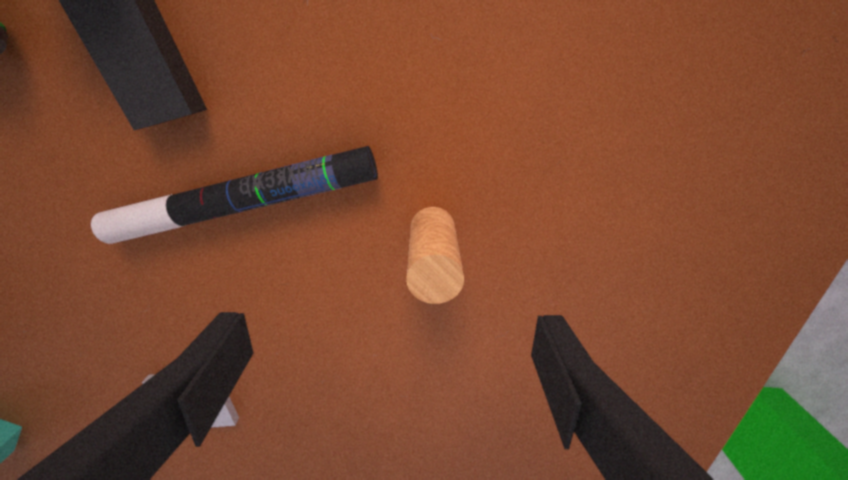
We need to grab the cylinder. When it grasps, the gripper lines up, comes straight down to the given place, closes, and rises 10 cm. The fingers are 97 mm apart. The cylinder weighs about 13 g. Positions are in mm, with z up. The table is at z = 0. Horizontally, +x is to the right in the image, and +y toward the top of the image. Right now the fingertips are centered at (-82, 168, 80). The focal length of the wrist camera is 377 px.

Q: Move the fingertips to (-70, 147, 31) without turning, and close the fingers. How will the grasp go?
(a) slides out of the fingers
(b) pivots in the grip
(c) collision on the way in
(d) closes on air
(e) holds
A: d

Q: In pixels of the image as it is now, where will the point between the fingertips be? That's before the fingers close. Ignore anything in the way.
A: (426, 300)

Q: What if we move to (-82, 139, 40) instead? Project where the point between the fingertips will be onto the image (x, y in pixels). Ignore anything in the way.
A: (400, 326)

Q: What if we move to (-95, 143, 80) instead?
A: (361, 386)

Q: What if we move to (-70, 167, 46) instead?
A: (427, 282)

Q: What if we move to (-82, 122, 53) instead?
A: (400, 373)
